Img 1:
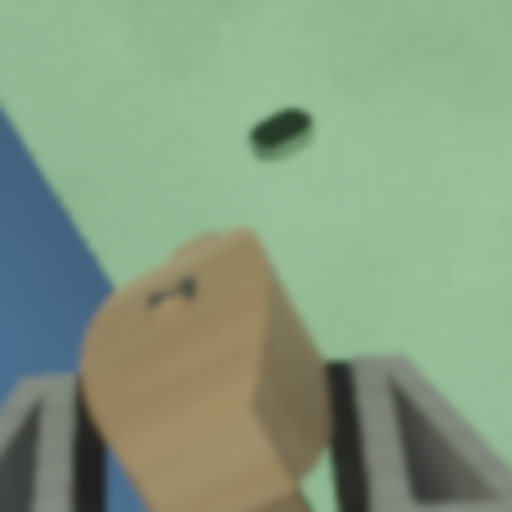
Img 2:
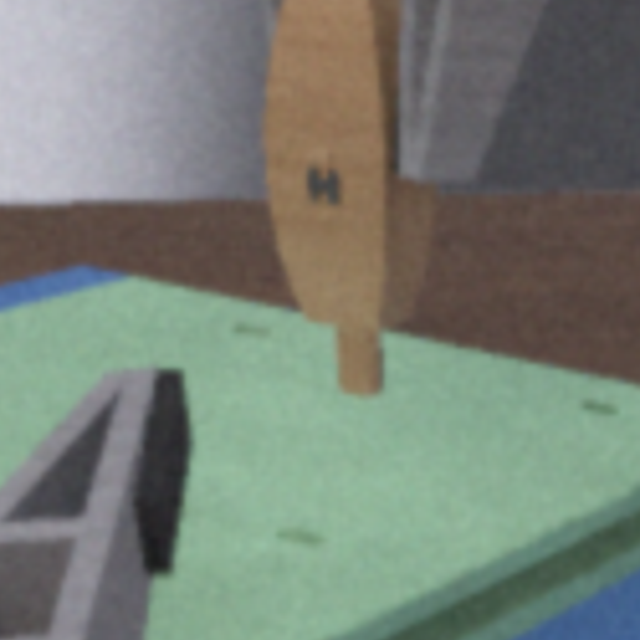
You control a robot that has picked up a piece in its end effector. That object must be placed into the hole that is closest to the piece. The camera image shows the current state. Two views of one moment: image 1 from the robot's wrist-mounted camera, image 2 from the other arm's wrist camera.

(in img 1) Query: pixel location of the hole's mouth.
(281, 135)
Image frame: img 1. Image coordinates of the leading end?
(201, 254)
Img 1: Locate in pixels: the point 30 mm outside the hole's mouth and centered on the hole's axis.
(302, 300)
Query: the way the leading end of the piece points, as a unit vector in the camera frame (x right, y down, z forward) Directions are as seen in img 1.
[0.06, -0.39, 0.92]
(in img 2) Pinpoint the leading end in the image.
(360, 391)
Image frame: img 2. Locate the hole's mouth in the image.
(301, 536)
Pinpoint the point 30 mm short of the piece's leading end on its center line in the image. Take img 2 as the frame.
(350, 105)
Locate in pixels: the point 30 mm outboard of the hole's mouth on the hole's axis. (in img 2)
(318, 261)
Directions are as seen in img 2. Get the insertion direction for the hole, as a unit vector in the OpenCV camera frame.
[-0.06, 0.96, 0.28]
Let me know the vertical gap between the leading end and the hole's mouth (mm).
17.8 mm
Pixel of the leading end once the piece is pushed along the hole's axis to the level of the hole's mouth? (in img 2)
(349, 555)
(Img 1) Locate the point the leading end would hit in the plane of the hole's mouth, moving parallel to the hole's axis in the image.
(196, 159)
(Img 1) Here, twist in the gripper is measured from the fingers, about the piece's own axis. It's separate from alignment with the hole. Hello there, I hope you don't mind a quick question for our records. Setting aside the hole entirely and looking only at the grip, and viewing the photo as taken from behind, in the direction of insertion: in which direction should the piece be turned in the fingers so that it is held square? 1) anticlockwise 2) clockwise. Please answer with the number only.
2
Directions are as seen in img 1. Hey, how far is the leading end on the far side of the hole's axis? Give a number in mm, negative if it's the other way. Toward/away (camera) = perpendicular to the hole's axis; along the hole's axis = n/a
1.4
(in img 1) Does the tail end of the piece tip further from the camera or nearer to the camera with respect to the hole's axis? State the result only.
Nearer
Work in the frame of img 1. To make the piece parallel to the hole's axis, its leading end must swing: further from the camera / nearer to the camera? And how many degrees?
Nearer, 7°
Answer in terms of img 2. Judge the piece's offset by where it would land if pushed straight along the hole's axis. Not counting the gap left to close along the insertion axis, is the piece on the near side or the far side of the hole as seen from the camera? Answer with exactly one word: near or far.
near
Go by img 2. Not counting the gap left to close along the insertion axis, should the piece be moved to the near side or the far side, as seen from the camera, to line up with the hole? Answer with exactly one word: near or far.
far
